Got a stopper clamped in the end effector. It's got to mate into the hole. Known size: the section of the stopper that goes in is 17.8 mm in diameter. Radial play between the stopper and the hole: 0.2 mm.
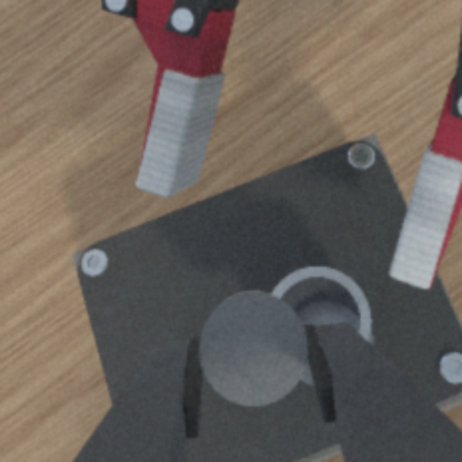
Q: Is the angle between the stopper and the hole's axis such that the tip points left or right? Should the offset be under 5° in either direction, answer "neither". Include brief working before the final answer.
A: Tip at [251, 330]
30 mm back along its center line: [253, 347]
If it were straight, that would be at [228, 308]
The difference has a component of 24.4 px right
At about 5.65 px/mm, that's 24.4 / 5.65 = 4.3 mm
Its top leans asin(4.3 / 30) = 8° that way, so its tip points left
Answer: Left
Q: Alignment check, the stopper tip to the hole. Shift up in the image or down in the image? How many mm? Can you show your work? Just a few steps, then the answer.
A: Tip at [251, 330], hole at [317, 320]
Gap along the axis ≈ 4.0 mm
Pushed straight in, it lands at [254, 333]
Its miss has a component of 11.9 px down in the image
Scale that way ≈ 4.93 px/mm
Offset = 11.9 / 4.93 = 2.4 mm
Answer: Up, 2.4 mm
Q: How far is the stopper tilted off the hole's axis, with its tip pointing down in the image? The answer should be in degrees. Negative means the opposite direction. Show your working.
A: Tip at [251, 330]
30 mm back along its center line: [253, 347]
If it were straight, that would be at [228, 308]
The difference has a component of 39.1 px down in the image
At about 5.93 px/mm, that's 39.1 / 5.93 = 6.6 mm
Its top leans asin(6.6 / 30) = 13° that way, so its tip points up in the image
Answer: -13
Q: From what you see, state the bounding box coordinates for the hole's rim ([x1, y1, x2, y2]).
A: [274, 276, 360, 365]
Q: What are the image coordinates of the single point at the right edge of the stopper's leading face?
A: [286, 329]
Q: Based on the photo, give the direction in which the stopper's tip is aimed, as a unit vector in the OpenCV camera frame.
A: [-0.03, 0.21, 0.98]
